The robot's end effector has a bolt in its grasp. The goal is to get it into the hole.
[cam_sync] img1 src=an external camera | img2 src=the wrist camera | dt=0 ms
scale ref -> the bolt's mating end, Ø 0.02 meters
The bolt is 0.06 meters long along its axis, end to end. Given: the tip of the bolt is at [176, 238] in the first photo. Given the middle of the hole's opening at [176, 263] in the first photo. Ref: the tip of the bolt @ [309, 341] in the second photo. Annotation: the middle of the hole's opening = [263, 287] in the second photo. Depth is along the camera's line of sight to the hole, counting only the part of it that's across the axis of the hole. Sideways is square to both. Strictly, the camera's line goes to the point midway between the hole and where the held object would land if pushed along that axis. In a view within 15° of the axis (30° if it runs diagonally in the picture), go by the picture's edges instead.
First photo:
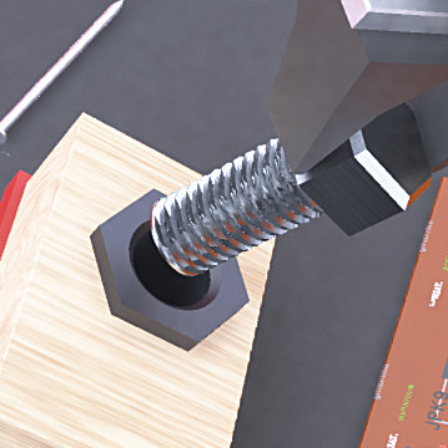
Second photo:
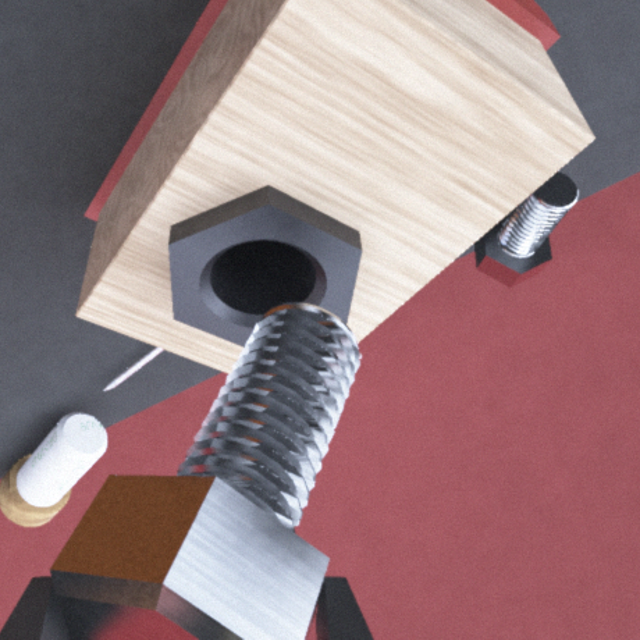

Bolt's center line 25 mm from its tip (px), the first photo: [262, 195]
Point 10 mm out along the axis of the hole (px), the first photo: [195, 243]
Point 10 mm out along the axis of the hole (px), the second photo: [263, 325]
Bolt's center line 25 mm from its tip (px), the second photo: [260, 447]
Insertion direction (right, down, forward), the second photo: [0.00, -0.74, 0.68]
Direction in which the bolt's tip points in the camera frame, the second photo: [0.36, -0.63, 0.69]
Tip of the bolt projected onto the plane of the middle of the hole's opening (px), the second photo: [305, 284]
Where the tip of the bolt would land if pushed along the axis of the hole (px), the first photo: [147, 267]
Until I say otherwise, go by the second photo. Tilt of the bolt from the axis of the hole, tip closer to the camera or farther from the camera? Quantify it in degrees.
6 degrees farther
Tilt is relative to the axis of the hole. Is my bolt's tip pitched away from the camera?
Yes.
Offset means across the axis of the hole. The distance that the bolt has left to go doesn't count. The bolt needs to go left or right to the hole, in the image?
Left
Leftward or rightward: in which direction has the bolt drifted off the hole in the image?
Rightward
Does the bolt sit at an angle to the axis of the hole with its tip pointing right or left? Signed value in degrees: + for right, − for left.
21
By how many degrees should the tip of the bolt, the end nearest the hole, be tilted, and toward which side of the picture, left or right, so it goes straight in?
21° to the left
